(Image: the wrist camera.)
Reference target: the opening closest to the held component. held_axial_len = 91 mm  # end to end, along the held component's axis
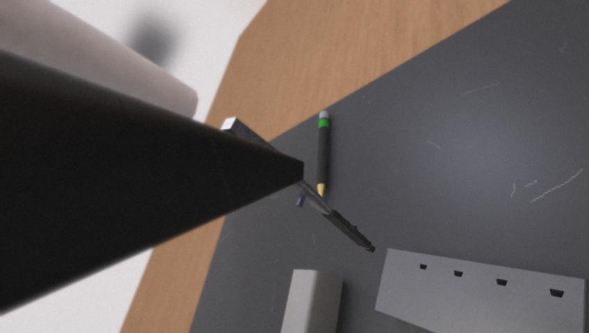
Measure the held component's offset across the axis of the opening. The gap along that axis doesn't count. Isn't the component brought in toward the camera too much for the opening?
Yes
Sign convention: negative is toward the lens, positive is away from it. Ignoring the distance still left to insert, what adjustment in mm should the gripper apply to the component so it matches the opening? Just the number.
2
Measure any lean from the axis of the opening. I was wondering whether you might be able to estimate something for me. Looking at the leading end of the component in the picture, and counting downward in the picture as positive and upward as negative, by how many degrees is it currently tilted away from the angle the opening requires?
+10°
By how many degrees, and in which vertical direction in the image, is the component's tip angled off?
10° down
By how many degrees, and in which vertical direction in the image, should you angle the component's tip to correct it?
10° up
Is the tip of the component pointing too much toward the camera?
No
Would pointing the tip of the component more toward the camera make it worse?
No
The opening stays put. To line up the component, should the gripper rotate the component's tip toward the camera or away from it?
Rotate the tip 13° toward the camera.
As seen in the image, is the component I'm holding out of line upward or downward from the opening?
downward
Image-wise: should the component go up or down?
Up
